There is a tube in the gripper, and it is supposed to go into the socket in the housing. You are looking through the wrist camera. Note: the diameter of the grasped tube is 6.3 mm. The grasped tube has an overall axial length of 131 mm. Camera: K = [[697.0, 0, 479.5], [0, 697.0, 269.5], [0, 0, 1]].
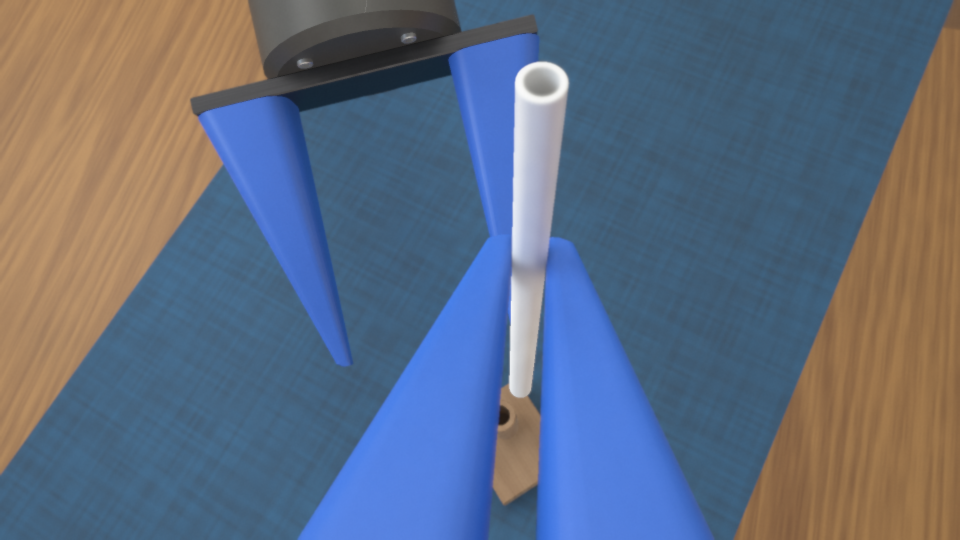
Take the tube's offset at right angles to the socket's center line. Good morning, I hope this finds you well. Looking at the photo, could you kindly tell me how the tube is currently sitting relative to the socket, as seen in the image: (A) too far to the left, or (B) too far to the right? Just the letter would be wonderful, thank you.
B

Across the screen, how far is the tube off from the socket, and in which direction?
11.4 mm to the right

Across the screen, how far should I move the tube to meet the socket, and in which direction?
11.4 mm to the left

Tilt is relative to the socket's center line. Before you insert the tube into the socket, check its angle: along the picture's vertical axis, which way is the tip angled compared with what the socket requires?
Down

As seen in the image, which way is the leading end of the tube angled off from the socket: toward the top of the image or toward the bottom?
bottom

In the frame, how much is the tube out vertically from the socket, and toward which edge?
4.0 mm, toward the bottom edge

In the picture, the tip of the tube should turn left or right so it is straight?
right

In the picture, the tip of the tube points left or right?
left

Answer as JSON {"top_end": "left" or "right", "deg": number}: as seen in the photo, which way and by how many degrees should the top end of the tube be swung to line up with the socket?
{"top_end": "left", "deg": 4}
